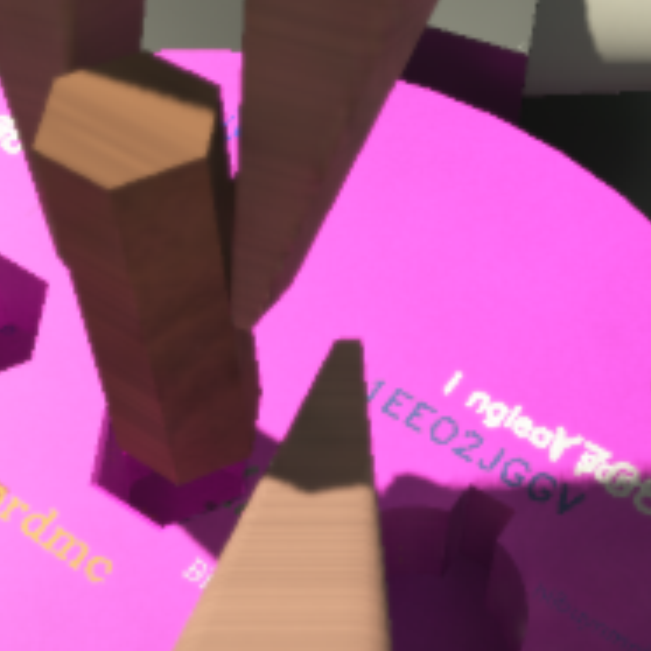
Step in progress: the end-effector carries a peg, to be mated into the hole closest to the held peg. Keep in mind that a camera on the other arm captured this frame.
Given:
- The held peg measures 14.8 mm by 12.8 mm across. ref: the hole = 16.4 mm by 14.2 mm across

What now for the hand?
Tilt the peg's tail end 5° to the near side, pivoting on its leading end. Shift the peg 2.2 mm left. Then slide it straight in.
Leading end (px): (191, 419)
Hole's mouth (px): (174, 450)
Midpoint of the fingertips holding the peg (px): (173, 285)
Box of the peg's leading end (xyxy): [120, 361, 261, 482]
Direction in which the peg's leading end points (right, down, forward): [0.07, 0.61, 0.79]
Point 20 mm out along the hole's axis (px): (149, 341)
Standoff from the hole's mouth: 5.8 mm
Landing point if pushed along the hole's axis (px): (196, 448)
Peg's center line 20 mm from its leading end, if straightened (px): (167, 301)
